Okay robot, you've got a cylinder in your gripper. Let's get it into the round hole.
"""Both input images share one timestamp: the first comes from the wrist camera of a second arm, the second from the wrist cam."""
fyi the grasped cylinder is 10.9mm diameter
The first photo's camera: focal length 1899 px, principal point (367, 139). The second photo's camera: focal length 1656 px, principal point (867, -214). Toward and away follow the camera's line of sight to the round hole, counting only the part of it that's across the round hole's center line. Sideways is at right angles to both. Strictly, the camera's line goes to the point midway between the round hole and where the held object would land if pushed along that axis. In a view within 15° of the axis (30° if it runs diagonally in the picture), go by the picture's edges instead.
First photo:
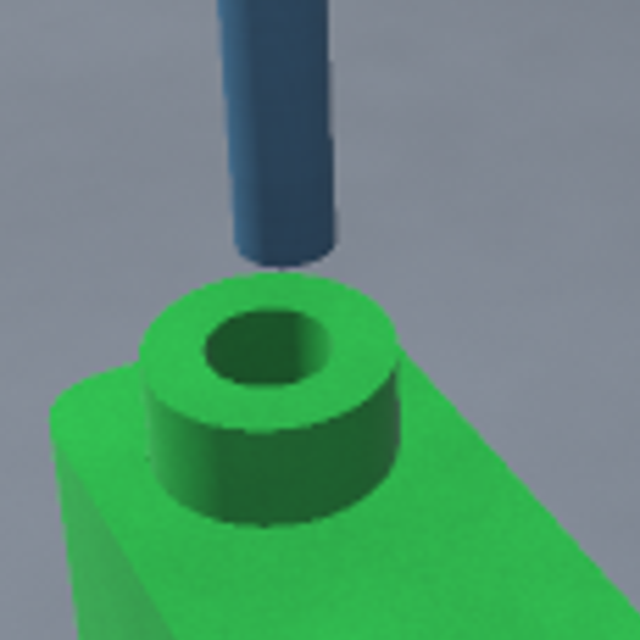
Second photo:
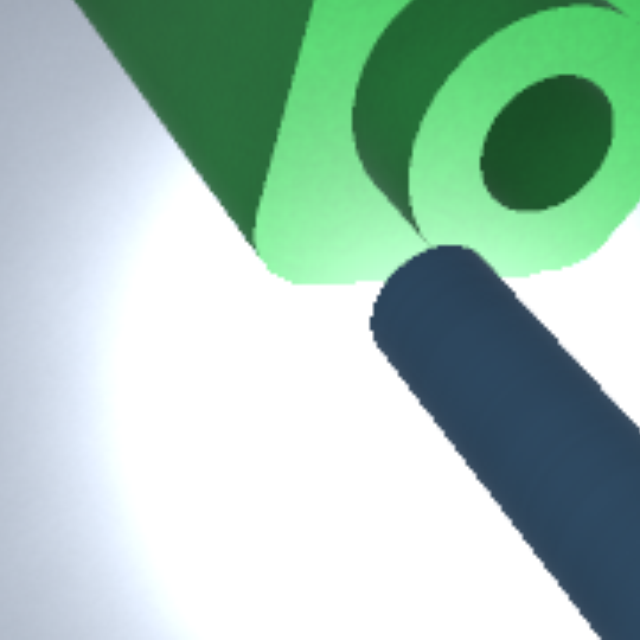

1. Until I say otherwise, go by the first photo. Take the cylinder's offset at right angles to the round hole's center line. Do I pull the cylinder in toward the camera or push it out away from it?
Pull it in toward the camera, 15.8 mm.

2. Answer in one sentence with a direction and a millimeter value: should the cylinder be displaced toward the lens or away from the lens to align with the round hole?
It should be displaced 15.8 mm toward the lens.

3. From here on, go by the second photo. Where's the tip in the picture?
(432, 304)

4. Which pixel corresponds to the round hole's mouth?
(549, 143)

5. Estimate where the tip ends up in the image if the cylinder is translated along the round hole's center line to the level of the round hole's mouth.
(421, 291)

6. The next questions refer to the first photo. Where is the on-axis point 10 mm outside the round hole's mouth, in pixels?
(264, 264)

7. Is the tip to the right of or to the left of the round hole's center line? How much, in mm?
right, 2.3 mm

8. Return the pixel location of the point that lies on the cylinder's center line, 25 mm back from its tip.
(274, 30)

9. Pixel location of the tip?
(285, 239)

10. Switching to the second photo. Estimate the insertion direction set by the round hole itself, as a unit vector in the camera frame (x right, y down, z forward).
[-0.62, -0.27, 0.74]

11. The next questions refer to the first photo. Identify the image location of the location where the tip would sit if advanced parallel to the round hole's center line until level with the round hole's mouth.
(286, 256)

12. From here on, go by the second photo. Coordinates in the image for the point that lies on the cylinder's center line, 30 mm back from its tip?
(611, 517)

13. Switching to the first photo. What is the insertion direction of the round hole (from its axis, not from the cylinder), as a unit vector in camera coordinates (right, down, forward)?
[0.02, 0.86, 0.51]

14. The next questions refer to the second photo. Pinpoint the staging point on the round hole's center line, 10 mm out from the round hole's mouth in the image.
(606, 195)

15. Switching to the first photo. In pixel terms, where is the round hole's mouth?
(268, 346)

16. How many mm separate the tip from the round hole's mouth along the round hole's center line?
2.1 mm
